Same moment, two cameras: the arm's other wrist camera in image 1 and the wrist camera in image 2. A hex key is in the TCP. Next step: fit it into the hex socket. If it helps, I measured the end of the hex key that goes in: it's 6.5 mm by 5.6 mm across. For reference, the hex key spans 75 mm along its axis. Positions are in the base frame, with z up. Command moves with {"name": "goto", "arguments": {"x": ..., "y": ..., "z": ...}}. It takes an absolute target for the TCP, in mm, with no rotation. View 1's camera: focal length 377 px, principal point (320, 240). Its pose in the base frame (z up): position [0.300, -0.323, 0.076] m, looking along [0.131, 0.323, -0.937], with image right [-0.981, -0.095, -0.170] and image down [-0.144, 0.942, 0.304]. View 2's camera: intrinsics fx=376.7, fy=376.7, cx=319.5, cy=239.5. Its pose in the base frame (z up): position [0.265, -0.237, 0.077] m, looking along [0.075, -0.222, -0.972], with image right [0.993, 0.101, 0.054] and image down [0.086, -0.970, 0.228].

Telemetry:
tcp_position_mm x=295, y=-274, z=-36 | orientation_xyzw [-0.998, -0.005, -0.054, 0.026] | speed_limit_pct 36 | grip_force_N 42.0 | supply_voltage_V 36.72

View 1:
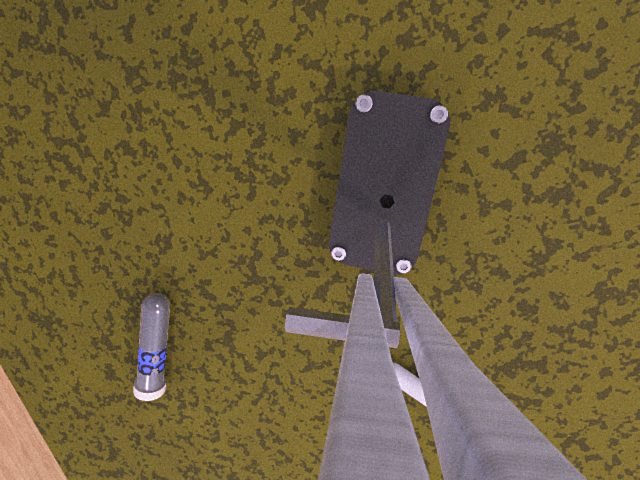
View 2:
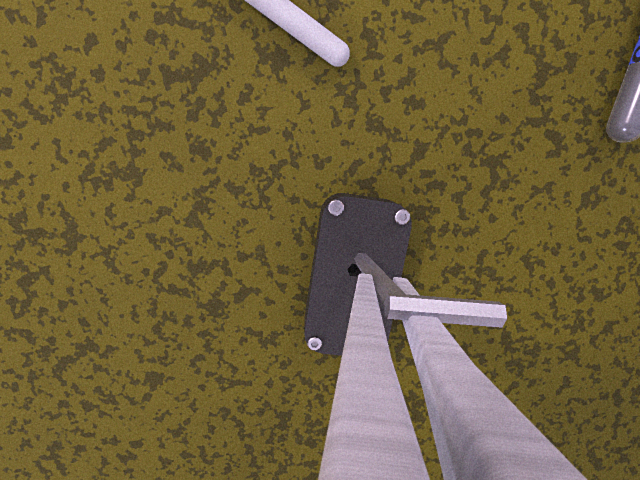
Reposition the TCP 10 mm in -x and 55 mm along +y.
{"name": "goto", "arguments": {"x": 285, "y": -219, "z": -36}}

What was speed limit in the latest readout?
36%
